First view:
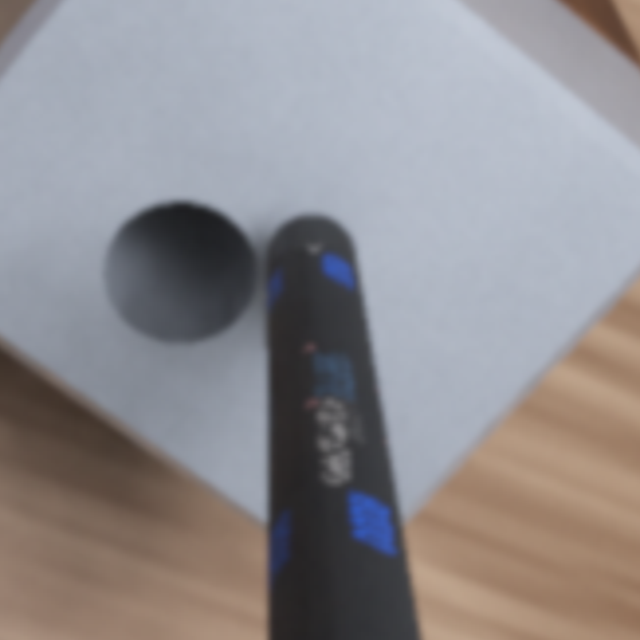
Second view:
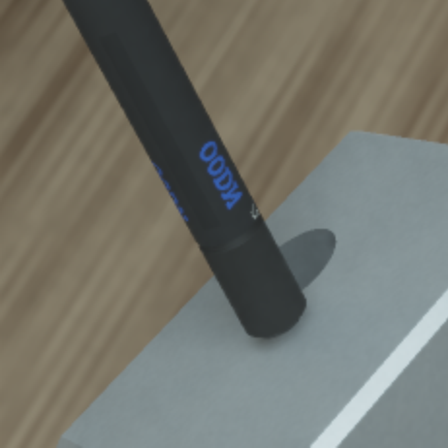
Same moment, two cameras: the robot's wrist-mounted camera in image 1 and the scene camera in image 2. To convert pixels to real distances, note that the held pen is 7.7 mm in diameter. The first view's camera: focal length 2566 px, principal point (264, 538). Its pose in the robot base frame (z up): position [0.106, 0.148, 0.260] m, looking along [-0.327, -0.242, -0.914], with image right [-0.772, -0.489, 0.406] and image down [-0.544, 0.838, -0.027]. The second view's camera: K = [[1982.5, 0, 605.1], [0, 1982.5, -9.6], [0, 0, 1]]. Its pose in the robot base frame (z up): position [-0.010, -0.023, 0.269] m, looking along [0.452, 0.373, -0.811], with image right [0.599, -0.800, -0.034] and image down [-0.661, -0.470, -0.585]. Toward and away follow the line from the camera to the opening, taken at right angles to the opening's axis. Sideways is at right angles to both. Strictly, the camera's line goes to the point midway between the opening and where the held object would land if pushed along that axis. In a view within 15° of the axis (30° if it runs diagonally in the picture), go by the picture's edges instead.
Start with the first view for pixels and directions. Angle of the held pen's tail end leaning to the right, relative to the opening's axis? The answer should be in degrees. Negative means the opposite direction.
-1

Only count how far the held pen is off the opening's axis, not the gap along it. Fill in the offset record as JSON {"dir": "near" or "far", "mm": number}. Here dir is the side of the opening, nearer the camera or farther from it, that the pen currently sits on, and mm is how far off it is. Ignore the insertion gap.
{"dir": "near", "mm": 1.1}

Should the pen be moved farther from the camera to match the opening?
Yes

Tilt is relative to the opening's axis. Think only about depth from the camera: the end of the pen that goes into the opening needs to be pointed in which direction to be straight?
Toward the camera

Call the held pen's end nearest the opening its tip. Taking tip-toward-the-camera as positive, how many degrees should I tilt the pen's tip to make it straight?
11 degrees

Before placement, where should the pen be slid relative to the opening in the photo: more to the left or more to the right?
It should be slid more to the left.

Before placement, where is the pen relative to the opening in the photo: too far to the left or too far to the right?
It's too far to the right.
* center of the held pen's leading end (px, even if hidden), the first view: (311, 255)
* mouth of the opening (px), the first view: (180, 273)
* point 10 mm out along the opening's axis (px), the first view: (180, 321)
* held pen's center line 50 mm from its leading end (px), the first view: (324, 410)
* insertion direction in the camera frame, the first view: [-0.03, -0.48, 0.88]
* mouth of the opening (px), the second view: (290, 268)
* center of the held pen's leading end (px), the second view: (279, 321)
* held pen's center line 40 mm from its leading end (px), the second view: (124, 34)
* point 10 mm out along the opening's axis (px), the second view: (241, 209)
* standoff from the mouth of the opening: 0.7 mm
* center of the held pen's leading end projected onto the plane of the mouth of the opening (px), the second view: (282, 325)
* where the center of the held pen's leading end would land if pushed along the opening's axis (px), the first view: (310, 252)

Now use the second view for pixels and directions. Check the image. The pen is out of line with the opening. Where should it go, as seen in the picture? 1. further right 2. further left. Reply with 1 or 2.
1

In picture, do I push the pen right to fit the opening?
Yes
